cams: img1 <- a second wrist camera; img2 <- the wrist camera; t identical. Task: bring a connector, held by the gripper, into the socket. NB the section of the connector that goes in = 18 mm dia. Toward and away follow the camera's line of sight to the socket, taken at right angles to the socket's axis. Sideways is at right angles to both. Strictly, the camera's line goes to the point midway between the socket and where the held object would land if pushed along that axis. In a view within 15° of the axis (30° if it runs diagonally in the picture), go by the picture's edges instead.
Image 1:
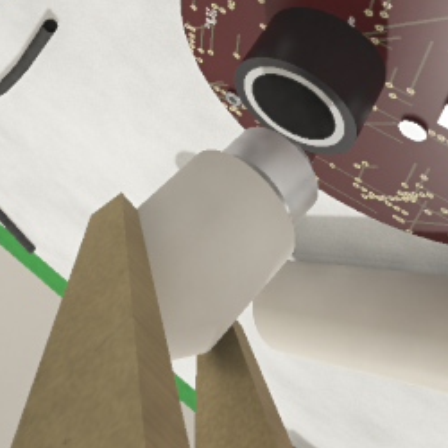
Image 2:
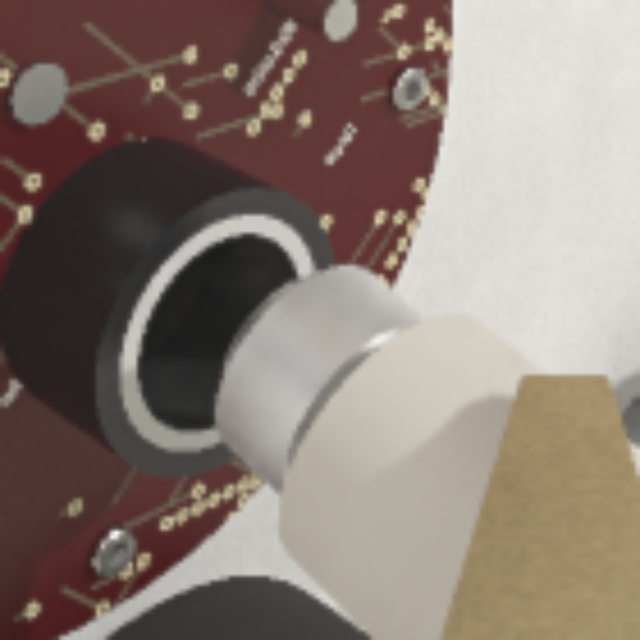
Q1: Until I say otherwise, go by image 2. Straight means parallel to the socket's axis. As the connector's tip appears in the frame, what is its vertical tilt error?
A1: Tip tilted up

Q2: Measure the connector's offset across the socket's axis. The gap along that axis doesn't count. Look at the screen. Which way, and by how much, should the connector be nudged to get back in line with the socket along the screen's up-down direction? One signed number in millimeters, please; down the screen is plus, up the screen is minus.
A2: +1.9 mm

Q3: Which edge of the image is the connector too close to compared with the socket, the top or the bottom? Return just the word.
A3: top

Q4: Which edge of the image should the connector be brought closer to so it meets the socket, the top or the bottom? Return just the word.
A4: bottom

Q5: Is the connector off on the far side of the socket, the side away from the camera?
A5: No

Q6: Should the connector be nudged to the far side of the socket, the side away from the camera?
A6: Yes

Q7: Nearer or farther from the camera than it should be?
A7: nearer

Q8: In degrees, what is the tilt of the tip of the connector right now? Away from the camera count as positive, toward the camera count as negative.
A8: -9.4°

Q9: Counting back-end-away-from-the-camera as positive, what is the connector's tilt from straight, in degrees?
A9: 9.4 degrees
